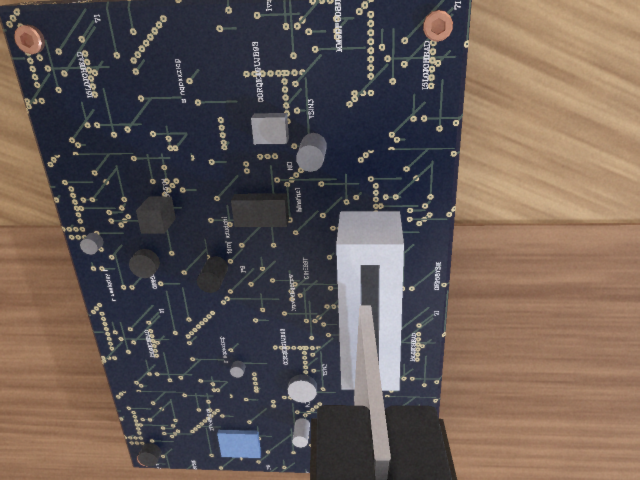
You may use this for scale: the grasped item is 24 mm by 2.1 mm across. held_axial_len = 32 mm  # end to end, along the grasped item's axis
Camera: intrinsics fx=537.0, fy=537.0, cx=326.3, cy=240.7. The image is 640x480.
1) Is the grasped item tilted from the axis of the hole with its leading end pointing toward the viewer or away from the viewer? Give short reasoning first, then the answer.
Leading end at (361, 354)
10 mm back along its center line: (365, 394)
If it were straight, that would be at (361, 391)
The difference has a component of 2.9 px away from the viewer
At about 4.3 px/mm, that's 2.9 / 4.3 = 0.7 mm
Its back end leans asin(0.7 / 10) = 4° that way, so its leading end points toward the viewer
=> toward

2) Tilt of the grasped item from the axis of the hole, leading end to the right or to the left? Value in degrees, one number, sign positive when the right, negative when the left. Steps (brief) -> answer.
Leading end at (361, 354)
10 mm back along its center line: (365, 394)
If it were straight, that would be at (361, 391)
The difference has a component of 4.4 px to the right
At about 5.72 px/mm, that's 4.4 / 5.72 = 0.8 mm
Its back end leans asin(0.8 / 10) = 5° that way, so its leading end points to the left
=> -5

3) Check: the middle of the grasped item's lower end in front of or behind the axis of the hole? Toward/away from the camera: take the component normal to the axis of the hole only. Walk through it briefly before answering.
Leading end at (361, 354), hole at (370, 322)
Gap along the axis ≈ 2.1 mm
Pushed straight in, it lands at (362, 347)
Its miss has a component of 24.9 px away from the viewer
Scale that way ≈ 4.18 px/mm
Offset = 24.9 / 4.18 = 6.0 mm
=> behind

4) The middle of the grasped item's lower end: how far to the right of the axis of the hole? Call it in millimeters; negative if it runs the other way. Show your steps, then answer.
Leading end at (361, 354), hole at (370, 322)
Gap along the axis ≈ 2.1 mm
Pushed straight in, it lands at (362, 347)
Its miss has a component of 7.8 px to the left
Scale that way ≈ 5.22 px/mm
Offset = 7.8 / 5.22 = 1.5 mm
=> -1.5

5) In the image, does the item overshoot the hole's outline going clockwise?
Yes.

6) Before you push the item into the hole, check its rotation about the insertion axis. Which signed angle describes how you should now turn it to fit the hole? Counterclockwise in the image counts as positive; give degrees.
+3°
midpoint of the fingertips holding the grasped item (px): (372, 458)
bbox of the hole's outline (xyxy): [360, 264, 379, 374]
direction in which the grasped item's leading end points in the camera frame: [-0.01, -0.52, 0.85]
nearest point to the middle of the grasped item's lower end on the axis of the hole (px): (370, 329)
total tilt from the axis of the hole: 6°
